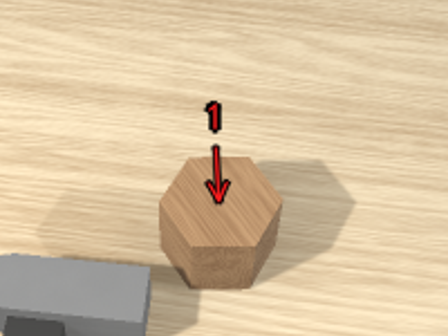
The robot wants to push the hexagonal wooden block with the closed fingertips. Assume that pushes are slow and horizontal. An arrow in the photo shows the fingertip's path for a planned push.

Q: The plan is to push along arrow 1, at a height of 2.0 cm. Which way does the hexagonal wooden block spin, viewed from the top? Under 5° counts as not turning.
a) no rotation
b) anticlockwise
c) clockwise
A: a
